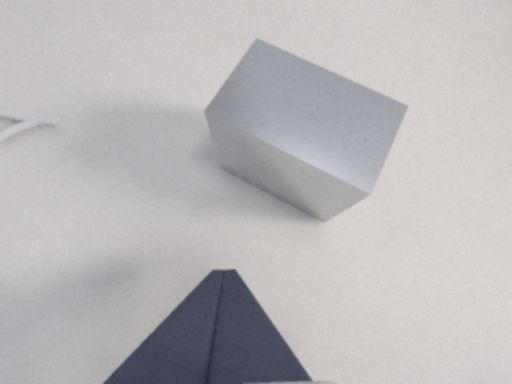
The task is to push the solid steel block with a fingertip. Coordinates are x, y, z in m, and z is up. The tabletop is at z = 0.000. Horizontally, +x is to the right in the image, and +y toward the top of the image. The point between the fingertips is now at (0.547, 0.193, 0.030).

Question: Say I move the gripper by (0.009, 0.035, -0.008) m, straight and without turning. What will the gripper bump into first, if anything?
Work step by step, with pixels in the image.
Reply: Path of the gripper's tip: (224, 272) to (247, 194)
Height above the table: 0.030 m to 0.022 m
Nothing is in the way.
Answer: Nothing

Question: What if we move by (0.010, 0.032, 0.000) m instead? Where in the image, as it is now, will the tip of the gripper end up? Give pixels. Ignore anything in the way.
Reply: (250, 197)

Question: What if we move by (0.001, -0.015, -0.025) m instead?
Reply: (229, 303)

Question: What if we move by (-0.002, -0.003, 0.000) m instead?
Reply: (218, 281)

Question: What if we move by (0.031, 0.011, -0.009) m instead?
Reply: (295, 247)
